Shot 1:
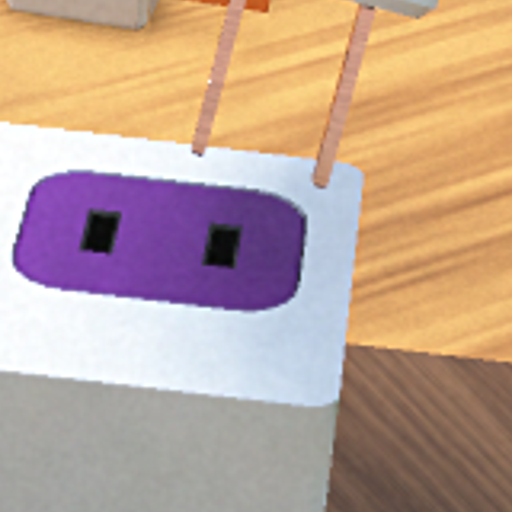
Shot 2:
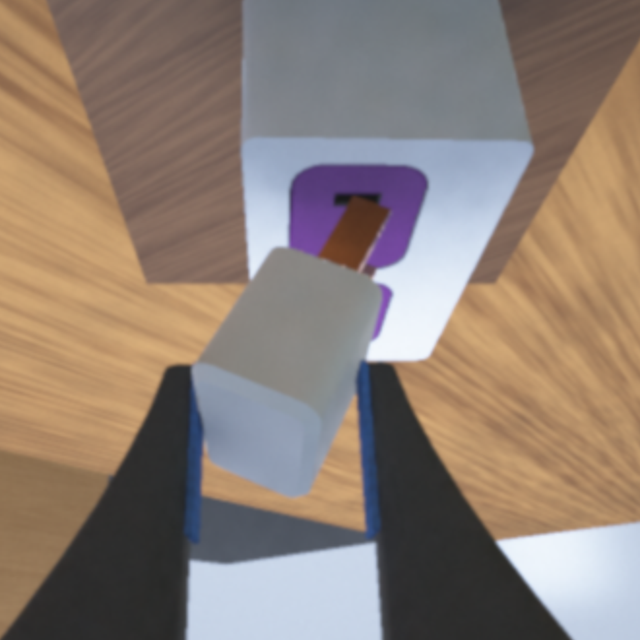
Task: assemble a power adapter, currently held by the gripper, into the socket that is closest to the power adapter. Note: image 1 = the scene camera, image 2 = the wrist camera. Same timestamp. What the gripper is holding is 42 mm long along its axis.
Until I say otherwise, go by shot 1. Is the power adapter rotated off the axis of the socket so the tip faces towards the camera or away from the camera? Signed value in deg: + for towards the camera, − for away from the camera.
25

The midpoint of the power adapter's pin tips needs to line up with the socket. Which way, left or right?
Left

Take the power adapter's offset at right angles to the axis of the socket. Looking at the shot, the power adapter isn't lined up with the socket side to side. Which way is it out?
Right

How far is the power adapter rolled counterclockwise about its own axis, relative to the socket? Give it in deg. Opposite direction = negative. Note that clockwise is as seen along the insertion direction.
1
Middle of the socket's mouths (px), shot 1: (161, 238)
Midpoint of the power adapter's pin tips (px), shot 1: (257, 169)
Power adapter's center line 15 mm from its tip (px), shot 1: (296, 24)
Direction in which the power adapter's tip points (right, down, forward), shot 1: [-0.26, 0.95, 0.18]
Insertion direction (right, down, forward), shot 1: [-0.07, 0.81, 0.59]
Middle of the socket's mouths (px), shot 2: (353, 223)
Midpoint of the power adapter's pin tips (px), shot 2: (366, 235)
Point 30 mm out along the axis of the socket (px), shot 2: (364, 371)
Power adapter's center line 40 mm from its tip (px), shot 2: (259, 430)
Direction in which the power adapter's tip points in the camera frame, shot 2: [0.39, -0.76, 0.52]
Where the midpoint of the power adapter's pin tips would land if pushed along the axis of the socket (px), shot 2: (362, 188)
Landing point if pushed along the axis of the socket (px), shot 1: (249, 251)
